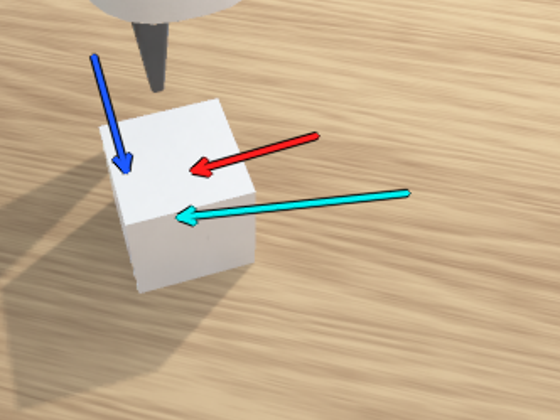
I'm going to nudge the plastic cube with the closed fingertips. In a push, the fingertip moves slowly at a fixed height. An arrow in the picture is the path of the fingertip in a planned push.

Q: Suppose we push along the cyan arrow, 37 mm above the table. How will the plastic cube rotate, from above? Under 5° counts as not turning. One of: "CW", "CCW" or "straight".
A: CW

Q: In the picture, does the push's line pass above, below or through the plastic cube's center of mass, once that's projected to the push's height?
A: Below it

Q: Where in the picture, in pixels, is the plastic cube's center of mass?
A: (178, 195)

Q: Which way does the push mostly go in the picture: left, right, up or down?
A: left
